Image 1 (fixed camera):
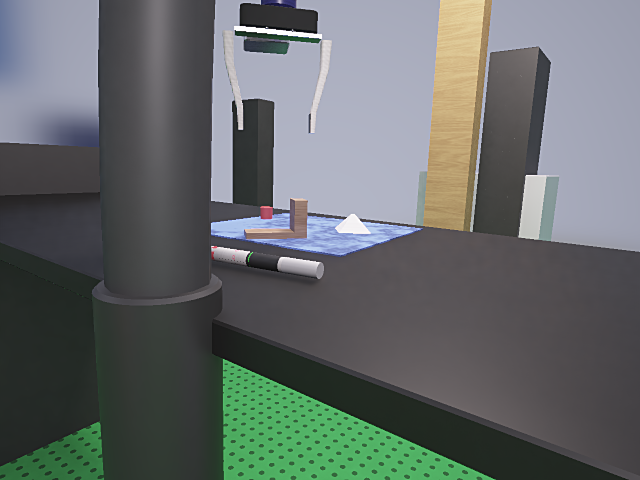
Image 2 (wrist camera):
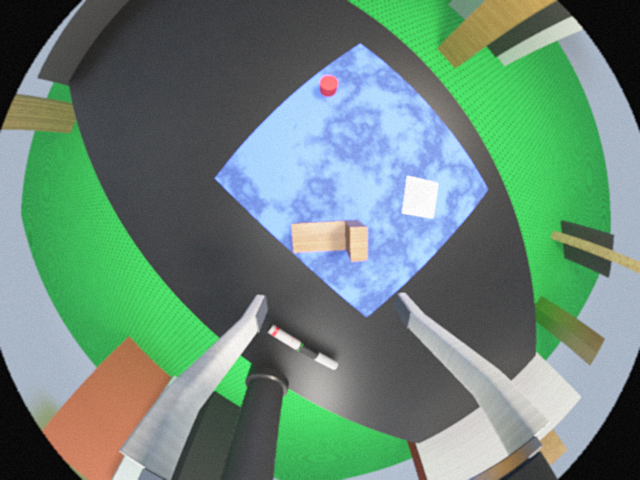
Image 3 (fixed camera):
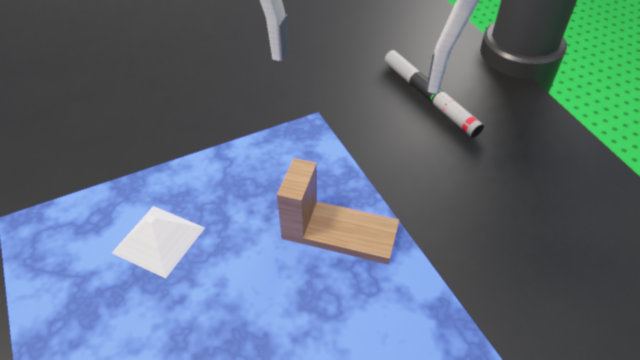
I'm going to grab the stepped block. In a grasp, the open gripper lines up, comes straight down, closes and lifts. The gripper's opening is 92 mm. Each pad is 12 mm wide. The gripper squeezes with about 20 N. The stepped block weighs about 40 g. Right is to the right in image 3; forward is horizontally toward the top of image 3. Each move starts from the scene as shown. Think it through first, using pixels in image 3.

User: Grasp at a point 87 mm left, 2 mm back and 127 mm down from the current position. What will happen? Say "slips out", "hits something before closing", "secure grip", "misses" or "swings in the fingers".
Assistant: Open fingertips: (189, 187) and (293, 217)
Their height above the table: 26 mm
Way in: a finger hits the stepped block at (289, 197).
Answer: hits something before closing

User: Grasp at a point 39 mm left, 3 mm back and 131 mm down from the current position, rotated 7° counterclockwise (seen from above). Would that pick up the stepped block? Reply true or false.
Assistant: Open fingertips: (245, 197) and (356, 216)
Their height above the table: 22 mm
Way in: clear.
The fingers overlap it by 34 mm from their tips.
Width at the pads: 19 mm
Once gripped, the pads press on it head-on.
Weight: about 40 g
Center of mass: (318, 213), 16 mm horizontally from the middle of where it's gripped
The pads can hold that.
Answer: true

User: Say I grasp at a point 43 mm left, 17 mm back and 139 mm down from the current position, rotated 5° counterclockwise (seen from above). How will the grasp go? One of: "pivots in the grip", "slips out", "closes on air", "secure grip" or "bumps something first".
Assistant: Open fingertips: (240, 214) and (350, 237)
Their height above the table: 14 mm
Way in: clear.
The fingers overlap it by 43 mm from their tips.
Width at the pads: 18 mm
Once gripped, the pads press on it head-on.
Weight: about 40 g
Center of mass: (318, 213), 21 mm horizontally from the middle of where it's gripped
The pads can hold that.
Answer: secure grip

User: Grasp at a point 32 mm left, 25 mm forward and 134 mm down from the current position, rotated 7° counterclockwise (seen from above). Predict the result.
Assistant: Open fingertips: (256, 174) and (362, 191)
Their height above the table: 19 mm
Way in: clear.
Between the pads: nothing. They close 3 mm to the side of it.
Answer: The fingers miss it, and close on air.

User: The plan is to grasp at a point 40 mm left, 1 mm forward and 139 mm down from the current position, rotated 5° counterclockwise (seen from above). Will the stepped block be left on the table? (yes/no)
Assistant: Open fingertips: (246, 197) and (353, 219)
Their height above the table: 14 mm
Way in: clear.
The fingers overlap it by 43 mm from their tips.
Width at the pads: 18 mm
Once gripped, the pads press on it head-on.
Weight: about 40 g
Center of mass: (318, 213), 17 mm horizontally from the middle of where it's gripped
The pads can hold that.
Answer: no

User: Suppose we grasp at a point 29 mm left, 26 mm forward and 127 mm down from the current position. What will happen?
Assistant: Open fingertips: (262, 162) and (365, 189)
Their height above the table: 26 mm
Way in: clear.
Between the pads: nothing. They close 6 mm to the side of it.
Answer: The fingers miss it, and close on air.
